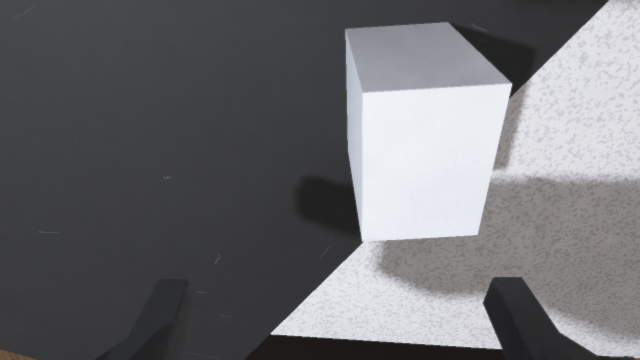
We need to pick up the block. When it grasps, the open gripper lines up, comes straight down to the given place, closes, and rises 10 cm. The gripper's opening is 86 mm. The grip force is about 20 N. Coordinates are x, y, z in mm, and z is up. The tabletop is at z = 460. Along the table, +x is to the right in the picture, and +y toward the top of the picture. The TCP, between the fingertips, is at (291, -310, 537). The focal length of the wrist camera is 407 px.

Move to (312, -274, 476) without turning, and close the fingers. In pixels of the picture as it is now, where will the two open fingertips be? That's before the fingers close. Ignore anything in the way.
(271, 89) and (507, 91)

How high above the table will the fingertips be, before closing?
16 mm

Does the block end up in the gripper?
Yes.

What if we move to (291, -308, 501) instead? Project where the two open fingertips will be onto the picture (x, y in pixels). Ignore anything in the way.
(214, 208) and (453, 208)

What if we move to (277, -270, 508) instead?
(139, 122) and (436, 123)
